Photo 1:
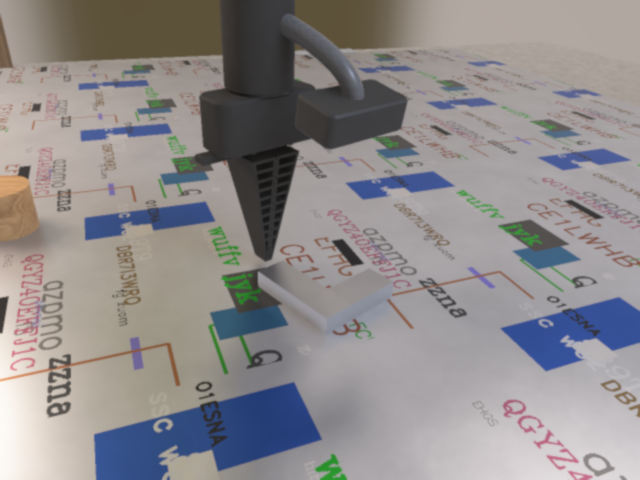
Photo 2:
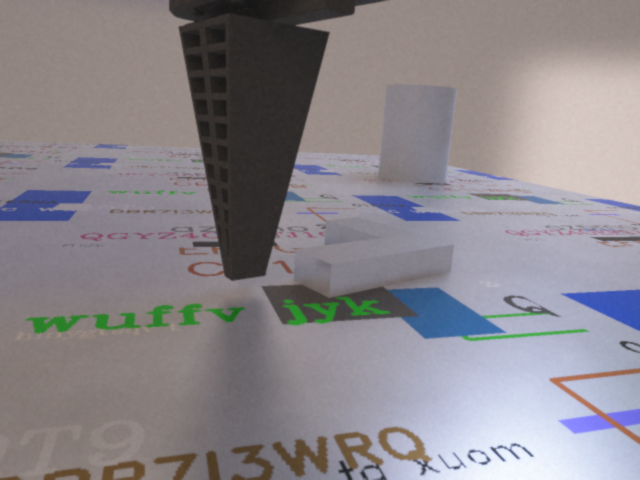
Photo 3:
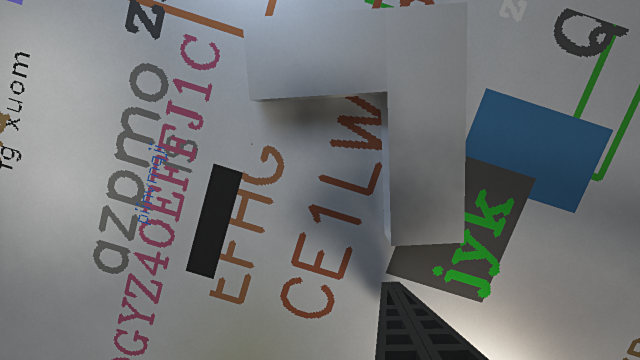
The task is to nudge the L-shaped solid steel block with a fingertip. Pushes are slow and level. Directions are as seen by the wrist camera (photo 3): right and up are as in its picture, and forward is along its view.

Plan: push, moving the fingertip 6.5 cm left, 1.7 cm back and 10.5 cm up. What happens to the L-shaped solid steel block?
It slides, and turns clockwise by about 20° (seen from above).
